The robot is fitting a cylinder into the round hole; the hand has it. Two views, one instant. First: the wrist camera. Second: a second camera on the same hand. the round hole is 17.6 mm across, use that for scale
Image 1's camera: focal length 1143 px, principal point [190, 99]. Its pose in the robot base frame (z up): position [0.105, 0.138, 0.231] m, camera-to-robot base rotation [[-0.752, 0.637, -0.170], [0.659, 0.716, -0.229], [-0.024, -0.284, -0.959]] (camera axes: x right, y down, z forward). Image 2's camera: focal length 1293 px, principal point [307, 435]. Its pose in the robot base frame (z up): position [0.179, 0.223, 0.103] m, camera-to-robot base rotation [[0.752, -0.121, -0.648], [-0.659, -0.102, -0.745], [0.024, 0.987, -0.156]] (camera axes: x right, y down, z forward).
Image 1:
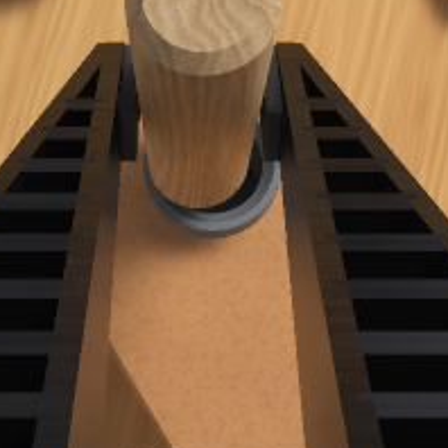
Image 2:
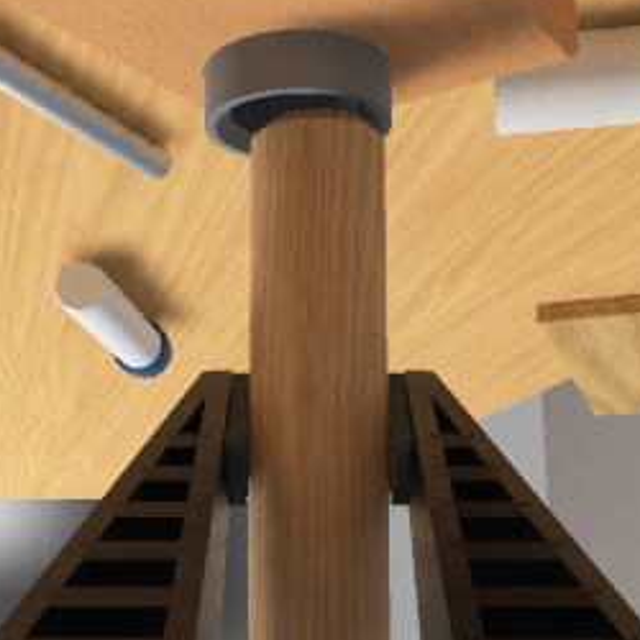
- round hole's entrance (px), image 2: [298, 127]
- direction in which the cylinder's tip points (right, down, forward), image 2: [0.00, -0.99, 0.16]
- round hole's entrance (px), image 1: [212, 161]
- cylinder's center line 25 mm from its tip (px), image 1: [199, 123]
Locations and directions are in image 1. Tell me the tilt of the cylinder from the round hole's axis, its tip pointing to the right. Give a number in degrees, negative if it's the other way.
-1.4
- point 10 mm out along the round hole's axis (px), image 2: [300, 202]
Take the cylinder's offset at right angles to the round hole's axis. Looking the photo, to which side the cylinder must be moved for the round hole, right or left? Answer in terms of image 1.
Right
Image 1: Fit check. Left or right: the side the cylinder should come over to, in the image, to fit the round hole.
Right
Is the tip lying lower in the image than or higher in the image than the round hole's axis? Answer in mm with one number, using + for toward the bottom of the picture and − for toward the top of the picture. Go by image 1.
0.0
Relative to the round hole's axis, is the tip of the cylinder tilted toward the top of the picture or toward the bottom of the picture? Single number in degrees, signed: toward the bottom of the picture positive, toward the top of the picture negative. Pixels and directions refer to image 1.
-0.1
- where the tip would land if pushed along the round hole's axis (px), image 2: [318, 127]
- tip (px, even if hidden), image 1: [198, 161]
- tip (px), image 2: [318, 129]
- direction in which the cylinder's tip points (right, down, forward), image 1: [0.00, 0.28, 0.96]
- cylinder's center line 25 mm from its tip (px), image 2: [318, 318]
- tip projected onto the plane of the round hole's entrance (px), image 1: [198, 161]
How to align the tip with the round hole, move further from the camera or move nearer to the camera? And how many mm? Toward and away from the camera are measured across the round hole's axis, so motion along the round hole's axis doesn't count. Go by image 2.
0.0 mm
